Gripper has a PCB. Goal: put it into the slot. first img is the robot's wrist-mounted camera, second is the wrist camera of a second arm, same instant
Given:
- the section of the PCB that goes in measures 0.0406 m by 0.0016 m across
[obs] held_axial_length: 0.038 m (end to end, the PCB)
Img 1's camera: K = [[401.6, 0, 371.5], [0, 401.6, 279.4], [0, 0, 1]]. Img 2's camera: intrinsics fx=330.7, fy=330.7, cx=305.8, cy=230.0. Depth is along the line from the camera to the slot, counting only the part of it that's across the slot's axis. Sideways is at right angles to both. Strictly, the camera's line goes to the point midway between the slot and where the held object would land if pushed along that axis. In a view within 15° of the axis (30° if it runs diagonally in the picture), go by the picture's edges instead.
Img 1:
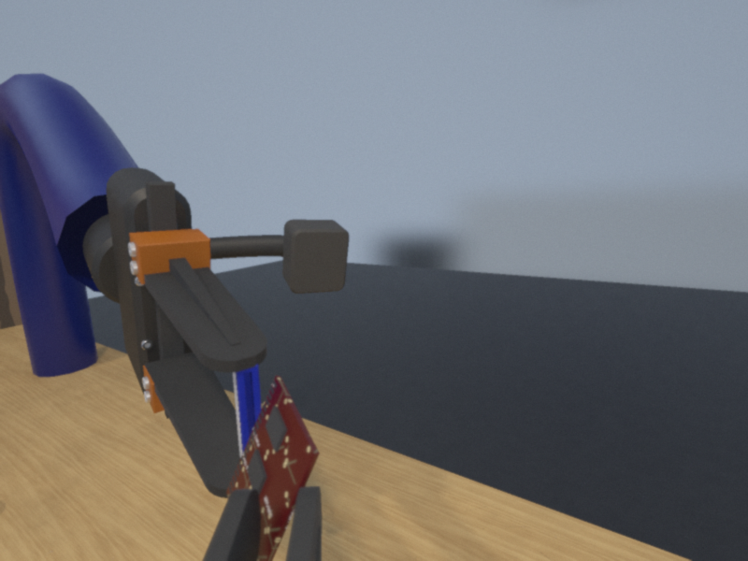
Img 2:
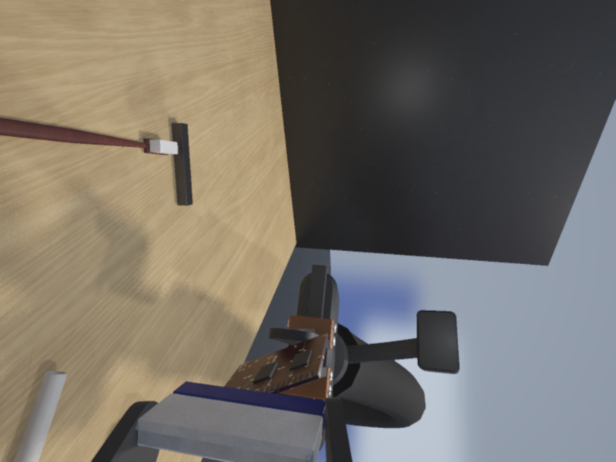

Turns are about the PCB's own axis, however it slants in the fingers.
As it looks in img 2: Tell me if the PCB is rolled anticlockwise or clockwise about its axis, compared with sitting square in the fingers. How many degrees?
26.5 deg anticlockwise
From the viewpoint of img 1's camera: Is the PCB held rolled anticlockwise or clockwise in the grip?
clockwise
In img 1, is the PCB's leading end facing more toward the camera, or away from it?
away
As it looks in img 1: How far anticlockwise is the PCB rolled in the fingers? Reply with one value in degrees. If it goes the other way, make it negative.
-26.5
